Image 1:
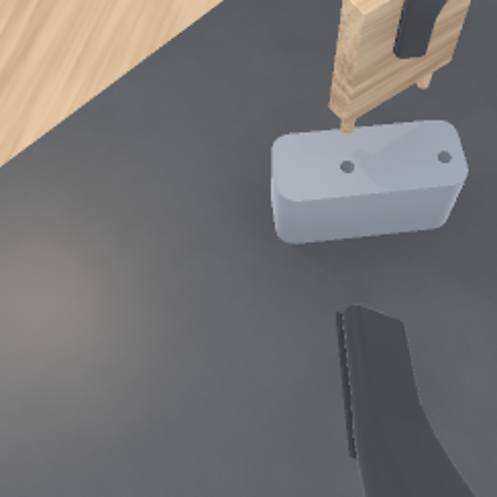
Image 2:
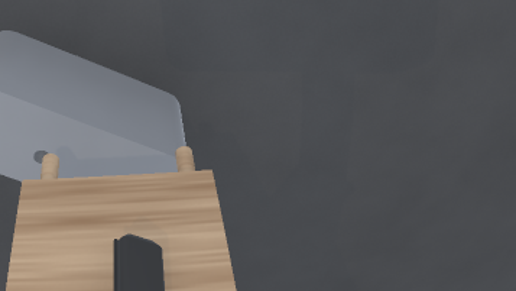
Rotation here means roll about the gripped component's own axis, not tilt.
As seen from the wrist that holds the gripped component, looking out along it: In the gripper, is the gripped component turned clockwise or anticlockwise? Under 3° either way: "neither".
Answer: Anticlockwise
